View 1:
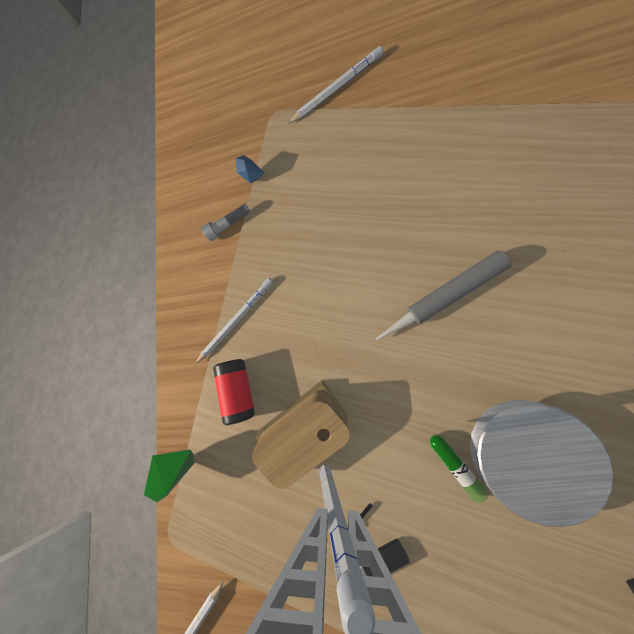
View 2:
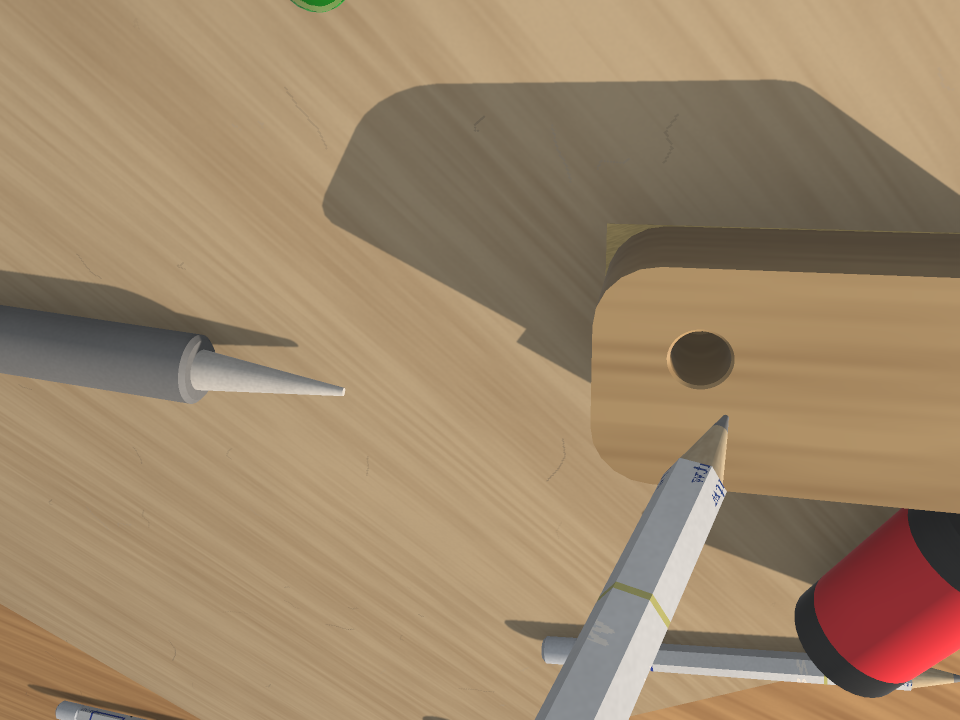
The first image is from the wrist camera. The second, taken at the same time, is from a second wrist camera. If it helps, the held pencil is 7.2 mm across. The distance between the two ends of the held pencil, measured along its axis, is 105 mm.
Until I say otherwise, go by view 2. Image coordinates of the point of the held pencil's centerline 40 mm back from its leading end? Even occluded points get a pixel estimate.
(599, 680)

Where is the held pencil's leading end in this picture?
(725, 417)

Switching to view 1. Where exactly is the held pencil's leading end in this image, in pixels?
(323, 464)

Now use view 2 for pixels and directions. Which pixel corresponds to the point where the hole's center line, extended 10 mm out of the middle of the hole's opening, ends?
(700, 389)

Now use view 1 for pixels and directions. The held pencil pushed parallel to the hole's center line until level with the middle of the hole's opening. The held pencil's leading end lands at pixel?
(324, 441)

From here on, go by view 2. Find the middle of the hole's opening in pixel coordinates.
(700, 359)

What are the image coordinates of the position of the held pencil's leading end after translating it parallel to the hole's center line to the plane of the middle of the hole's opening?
(720, 339)

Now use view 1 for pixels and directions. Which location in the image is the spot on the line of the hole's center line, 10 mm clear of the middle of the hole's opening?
(323, 443)

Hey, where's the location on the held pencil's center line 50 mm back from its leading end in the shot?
(331, 502)

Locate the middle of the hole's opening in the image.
(324, 435)

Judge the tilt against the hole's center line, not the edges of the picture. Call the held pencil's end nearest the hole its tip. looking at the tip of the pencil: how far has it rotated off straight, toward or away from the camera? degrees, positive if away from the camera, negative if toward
+19°

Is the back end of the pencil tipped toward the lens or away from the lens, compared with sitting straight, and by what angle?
Toward the lens, 19°

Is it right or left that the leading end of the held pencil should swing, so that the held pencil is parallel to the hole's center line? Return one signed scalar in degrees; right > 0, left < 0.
+5

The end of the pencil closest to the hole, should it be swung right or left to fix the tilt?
It should be swung right.

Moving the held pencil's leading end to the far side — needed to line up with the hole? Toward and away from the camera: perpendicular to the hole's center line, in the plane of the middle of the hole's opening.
no

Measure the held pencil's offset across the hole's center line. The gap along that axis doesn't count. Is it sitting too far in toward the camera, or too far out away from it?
Too far out away from it

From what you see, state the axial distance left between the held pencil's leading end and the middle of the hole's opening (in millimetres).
24 mm
